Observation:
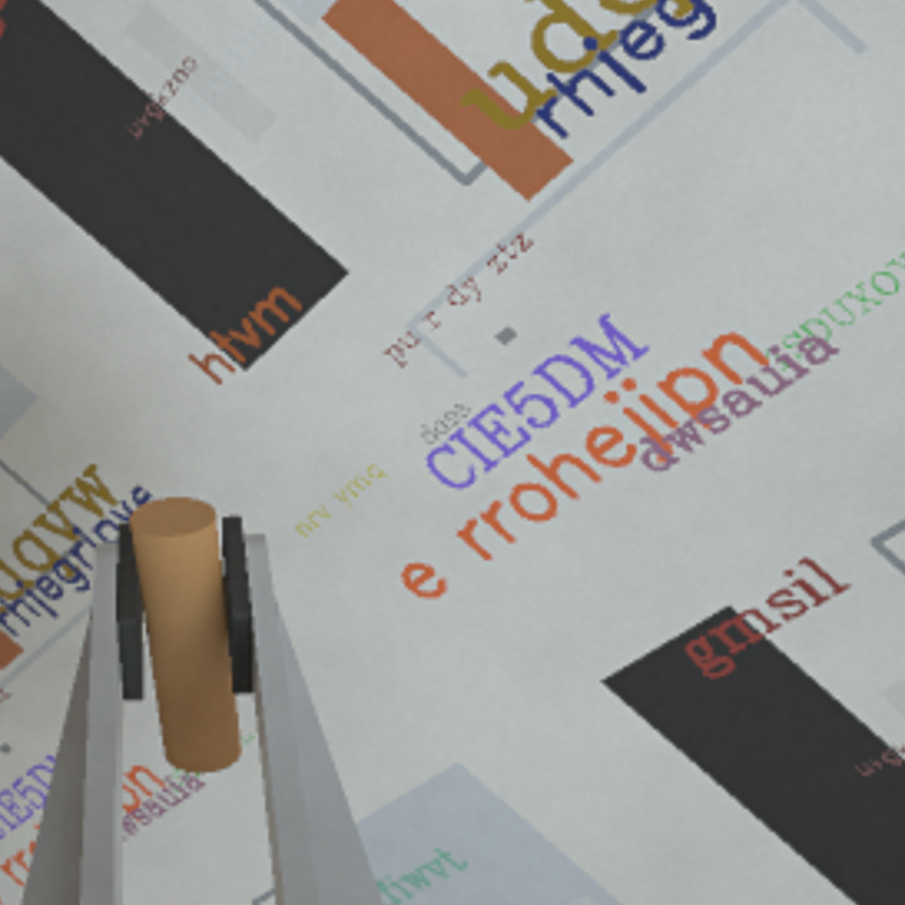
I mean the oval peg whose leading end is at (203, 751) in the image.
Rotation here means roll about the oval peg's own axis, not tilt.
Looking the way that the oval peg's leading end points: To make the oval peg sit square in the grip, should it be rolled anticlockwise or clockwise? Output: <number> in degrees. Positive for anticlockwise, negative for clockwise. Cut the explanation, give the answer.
6
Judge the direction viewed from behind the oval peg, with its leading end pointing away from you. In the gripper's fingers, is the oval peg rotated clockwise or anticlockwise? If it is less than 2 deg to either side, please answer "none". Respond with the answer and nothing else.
clockwise
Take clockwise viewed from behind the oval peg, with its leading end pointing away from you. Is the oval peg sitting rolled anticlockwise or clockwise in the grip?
clockwise
